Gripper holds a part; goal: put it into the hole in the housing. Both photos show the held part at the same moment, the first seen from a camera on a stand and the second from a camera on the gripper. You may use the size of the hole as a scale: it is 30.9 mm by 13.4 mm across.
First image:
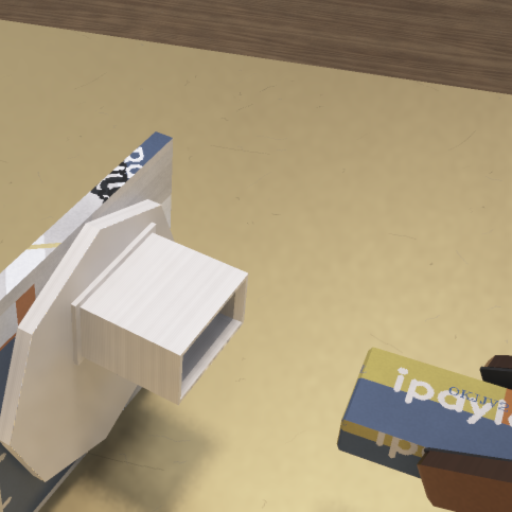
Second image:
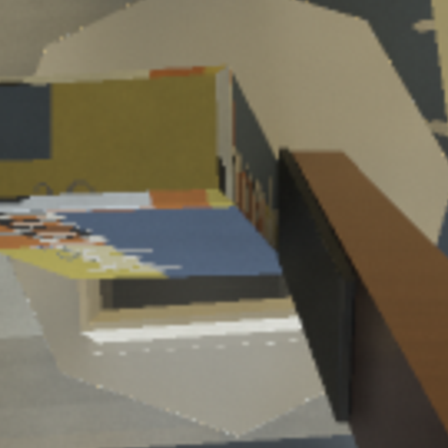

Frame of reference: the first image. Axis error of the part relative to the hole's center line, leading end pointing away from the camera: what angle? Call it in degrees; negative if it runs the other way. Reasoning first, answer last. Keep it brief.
If it were straight, the part would be seen about 80° from end-on
It's seen about 86° from end-on
Its rear end leans 86 - 80 = 6° farther from the camera, so its leading end points closer to the camera
Answer: -6
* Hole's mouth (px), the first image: [214, 338]
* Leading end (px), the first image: [352, 395]
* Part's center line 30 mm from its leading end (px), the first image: [471, 435]
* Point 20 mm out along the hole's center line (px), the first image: [278, 368]
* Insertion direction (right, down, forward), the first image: [-0.82, -0.34, 0.46]
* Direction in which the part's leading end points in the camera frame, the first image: [-0.90, -0.26, 0.36]
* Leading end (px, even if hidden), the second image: [182, 233]
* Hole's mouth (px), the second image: [192, 261]
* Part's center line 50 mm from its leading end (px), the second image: [88, 163]
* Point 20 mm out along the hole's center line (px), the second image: [191, 244]
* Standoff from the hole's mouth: 40.7 mm
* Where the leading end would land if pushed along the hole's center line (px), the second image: [187, 269]
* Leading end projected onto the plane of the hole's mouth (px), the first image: [216, 332]

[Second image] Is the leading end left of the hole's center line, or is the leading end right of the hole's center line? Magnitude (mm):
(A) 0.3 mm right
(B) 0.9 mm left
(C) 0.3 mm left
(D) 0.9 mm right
B
